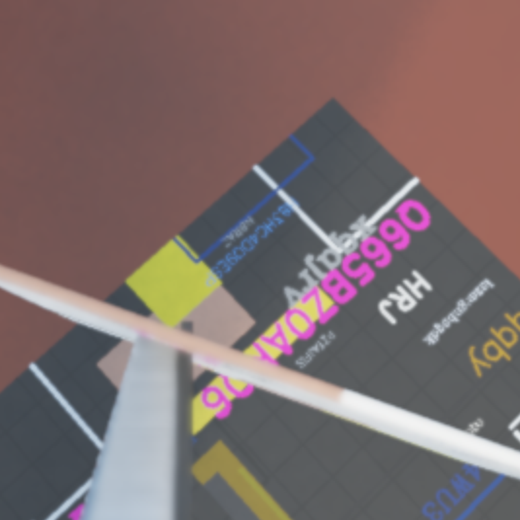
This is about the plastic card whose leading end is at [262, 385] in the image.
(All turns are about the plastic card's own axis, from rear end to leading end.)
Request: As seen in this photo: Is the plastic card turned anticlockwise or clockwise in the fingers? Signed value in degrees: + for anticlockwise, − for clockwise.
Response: -19
